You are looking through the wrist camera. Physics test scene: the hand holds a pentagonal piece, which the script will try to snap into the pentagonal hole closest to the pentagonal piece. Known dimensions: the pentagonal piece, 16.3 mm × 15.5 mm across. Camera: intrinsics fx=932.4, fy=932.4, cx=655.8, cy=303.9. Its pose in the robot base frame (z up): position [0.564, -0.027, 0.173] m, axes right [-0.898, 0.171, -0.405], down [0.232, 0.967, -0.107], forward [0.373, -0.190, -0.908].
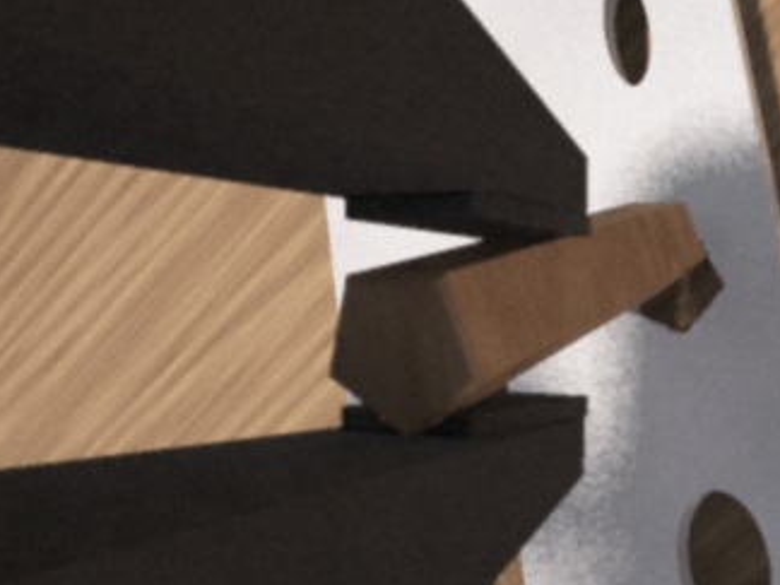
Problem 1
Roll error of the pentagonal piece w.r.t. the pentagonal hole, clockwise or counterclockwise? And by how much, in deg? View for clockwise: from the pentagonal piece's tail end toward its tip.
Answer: clockwise, 14 degrees
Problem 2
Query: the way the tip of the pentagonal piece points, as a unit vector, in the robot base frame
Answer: [0.05, -0.31, -0.95]
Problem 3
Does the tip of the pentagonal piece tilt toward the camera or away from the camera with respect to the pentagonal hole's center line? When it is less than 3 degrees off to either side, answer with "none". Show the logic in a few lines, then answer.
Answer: Tip at (659, 241)
50 mm back along its center line: (545, 289)
If it were straight, that would be at (499, 174)
The difference has a component of 71.8 px toward the camera
At about 6.78 px/mm, that's 71.8 / 6.78 = 10.6 mm
Its tail end leans asin(10.6 / 50) = 12° that way, so its tip points away from the camera
Answer: away
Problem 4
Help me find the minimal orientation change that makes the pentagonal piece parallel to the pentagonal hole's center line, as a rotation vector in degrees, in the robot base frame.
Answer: [18, 3, 0]
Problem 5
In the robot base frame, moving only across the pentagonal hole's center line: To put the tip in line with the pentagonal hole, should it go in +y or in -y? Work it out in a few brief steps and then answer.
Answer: Move down in the image ≈ 6.0 mm, along [0.55, 0.84, 0.00]
Move away from the camera ≈ -1.7 mm, along [0.84, -0.55, 0.00]
y: 6.0 × 0.84 + -1.7 × -0.55 = 6.0 mm
Answer: +y
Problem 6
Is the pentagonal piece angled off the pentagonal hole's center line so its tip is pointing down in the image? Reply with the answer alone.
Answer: no
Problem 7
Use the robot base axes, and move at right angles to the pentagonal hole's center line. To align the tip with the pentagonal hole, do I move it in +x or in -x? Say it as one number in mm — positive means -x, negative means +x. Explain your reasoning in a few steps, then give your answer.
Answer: Move down in the image ≈ 6.0 mm, along [0.55, 0.84, 0.00]
Move away from the camera ≈ -1.7 mm, along [0.84, -0.55, 0.00]
x: 6.0 × 0.55 + -1.7 × 0.84 = 1.9 mm
Answer: -1.9
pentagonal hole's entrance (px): (672, 282)
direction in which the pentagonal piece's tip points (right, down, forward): [0.29, -0.18, 0.94]
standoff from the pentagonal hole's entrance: 7.2 mm
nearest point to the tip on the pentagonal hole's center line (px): (656, 277)
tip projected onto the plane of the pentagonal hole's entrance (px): (675, 248)
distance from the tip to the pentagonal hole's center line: 6.2 mm
